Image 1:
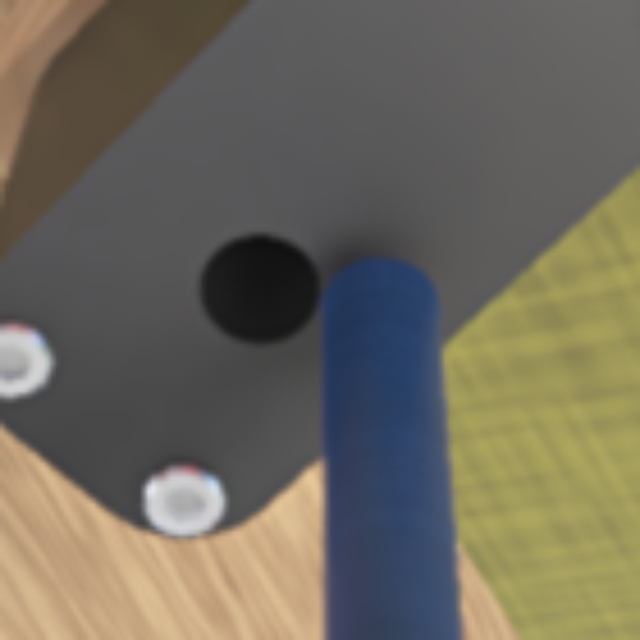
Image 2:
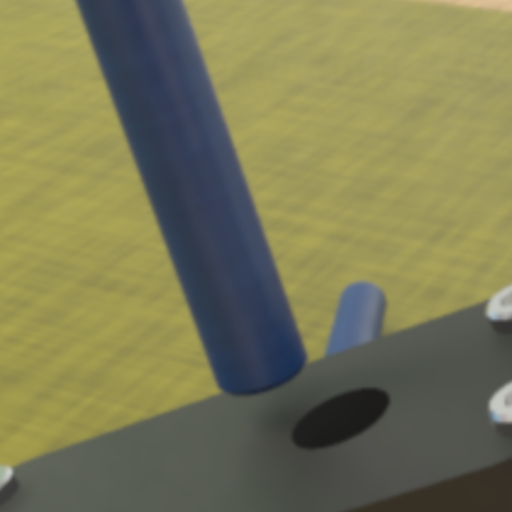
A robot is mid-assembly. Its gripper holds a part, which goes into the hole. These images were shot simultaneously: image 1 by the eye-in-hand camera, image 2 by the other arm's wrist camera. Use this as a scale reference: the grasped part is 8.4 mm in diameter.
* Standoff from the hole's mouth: 3 mm
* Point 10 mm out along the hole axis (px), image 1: (256, 349)
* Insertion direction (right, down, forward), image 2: [0.43, 0.84, 0.32]
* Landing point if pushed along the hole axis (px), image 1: (379, 285)
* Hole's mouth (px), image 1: (260, 289)
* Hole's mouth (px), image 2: (340, 417)
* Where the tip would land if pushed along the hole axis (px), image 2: (279, 406)

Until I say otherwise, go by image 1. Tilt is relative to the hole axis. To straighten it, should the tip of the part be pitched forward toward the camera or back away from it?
The tip should be pitched back away from the camera.

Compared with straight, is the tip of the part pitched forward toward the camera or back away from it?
The tip is pitched forward toward the camera.
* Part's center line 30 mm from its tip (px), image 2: (149, 57)
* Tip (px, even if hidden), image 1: (380, 302)

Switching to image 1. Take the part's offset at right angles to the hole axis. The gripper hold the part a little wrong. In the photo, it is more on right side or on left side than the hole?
Right side

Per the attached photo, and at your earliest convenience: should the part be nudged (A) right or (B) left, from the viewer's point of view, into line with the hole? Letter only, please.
B
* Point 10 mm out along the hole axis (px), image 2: (291, 318)
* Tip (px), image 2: (265, 378)
